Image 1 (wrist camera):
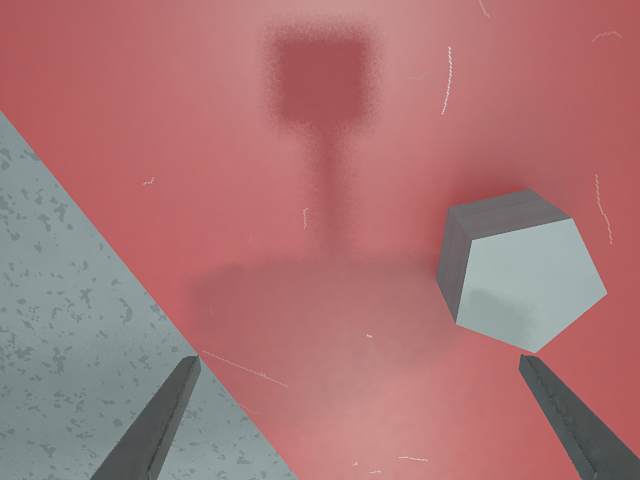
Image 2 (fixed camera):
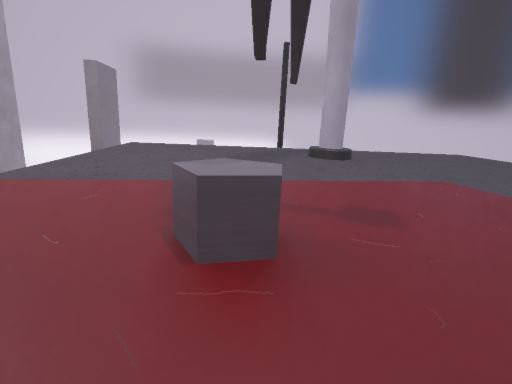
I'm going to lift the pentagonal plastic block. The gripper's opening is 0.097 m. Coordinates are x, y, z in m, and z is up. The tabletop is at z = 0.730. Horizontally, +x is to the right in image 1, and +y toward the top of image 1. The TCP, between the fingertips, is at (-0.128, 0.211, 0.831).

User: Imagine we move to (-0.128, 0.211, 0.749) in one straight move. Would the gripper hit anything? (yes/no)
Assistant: yes

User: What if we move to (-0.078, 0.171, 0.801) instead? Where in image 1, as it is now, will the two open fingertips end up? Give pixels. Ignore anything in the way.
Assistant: (355, 403) and (604, 403)

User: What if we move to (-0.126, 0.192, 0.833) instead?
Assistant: (212, 417) and (521, 417)

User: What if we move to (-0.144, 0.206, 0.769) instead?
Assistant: (201, 284) and (426, 282)

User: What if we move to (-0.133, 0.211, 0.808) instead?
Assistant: (203, 323) and (482, 322)

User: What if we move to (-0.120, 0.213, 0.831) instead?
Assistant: (228, 358) and (550, 357)

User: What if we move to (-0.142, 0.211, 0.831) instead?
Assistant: (158, 361) and (475, 361)

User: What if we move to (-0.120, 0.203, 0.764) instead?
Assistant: (258, 286) and (478, 285)
